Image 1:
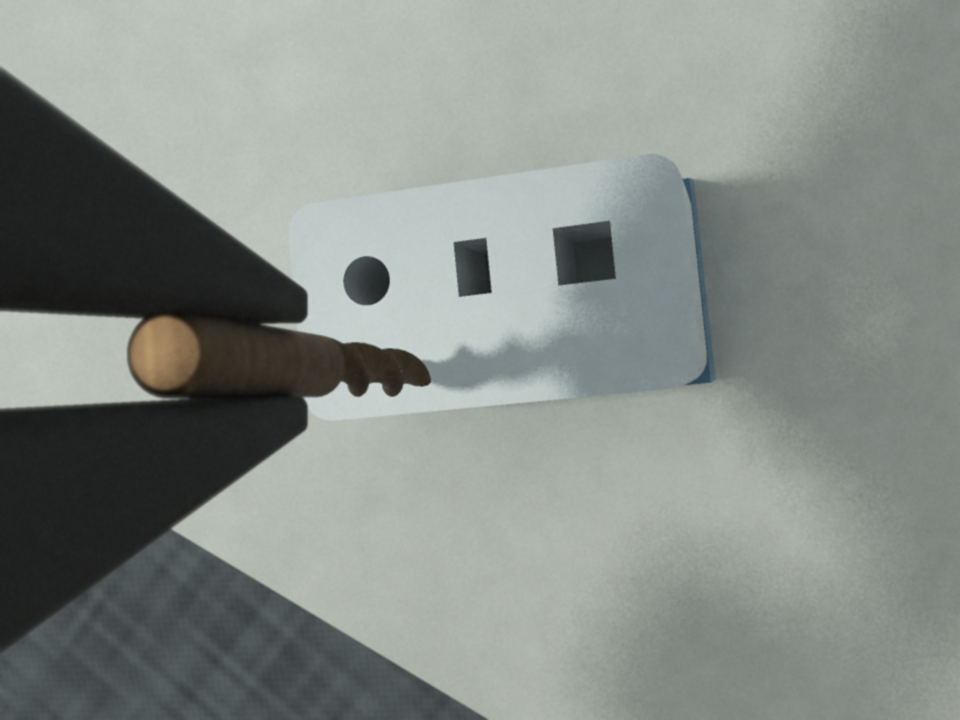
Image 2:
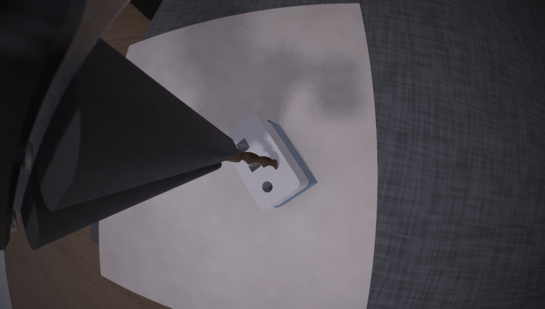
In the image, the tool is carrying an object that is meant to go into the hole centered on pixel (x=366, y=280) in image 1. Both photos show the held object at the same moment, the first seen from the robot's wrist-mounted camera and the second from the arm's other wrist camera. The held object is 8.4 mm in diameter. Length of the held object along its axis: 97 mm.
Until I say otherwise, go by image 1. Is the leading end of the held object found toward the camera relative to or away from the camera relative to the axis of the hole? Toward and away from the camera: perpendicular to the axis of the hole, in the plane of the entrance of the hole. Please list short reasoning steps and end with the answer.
Image 1: leading end at [410, 374], hole at [366, 280]
Image 2: leading end at [275, 164], hole at [267, 186]
Let g be the gap along the axis, d the offset away from image 1's camera, and s the offset downward in image 1
s ≈ 16.7 mm
In image 1 it looks -11.0 mm out along the axis: 0.35 g + 0.93 d - 0.11 s = -11.0
In image 2 it looks -8.6 mm out along the axis: 0.39 g - 0.25 d - 0.89 s = -8.6
Solving: g = 7.8 mm, d = -12.8 mm
Final answer: Toward

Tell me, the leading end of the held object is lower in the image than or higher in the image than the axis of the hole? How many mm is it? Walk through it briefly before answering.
Leading end at [410, 374], hole at [366, 280]
Gap along the axis ≈ 7.6 mm
Pushed straight in, it lands at [422, 373]
Its miss has a component of 87.3 px down in the image
Scale that way ≈ 5.24 px/mm
Offset = 87.3 / 5.24 = 16.7 mm
Final answer: Lower, 16.7 mm

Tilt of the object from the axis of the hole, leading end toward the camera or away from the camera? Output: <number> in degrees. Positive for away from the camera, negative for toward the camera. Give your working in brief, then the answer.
If it were straight, the object would be seen about 18° from end-on
It's seen about 13° from end-on
Its tail end leans 18 - 13 = 5° toward the camera, so its leading end points away from the camera
Final answer: 5

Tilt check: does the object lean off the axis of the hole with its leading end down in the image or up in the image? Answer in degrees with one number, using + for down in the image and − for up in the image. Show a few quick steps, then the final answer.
Leading end at [410, 374]
50 mm back along its center line: [324, 366]
If it were straight, that would be at [297, 379]
The difference has a component of 15.1 px up in the image
At about 7.32 px/mm, that's 15.1 / 7.32 = 2.1 mm
Its tail end leans asin(2.1 / 50) = 2° that way, so its leading end points down in the image
Final answer: 2
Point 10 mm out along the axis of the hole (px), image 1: [347, 276]
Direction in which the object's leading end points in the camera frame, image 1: [0.16, 0.03, 0.99]
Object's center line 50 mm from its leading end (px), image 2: [241, 156]
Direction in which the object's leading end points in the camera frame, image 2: [0.43, 0.13, 0.89]
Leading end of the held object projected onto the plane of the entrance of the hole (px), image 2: [278, 164]

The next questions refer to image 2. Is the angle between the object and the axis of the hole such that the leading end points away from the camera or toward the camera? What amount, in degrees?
Toward, 4°
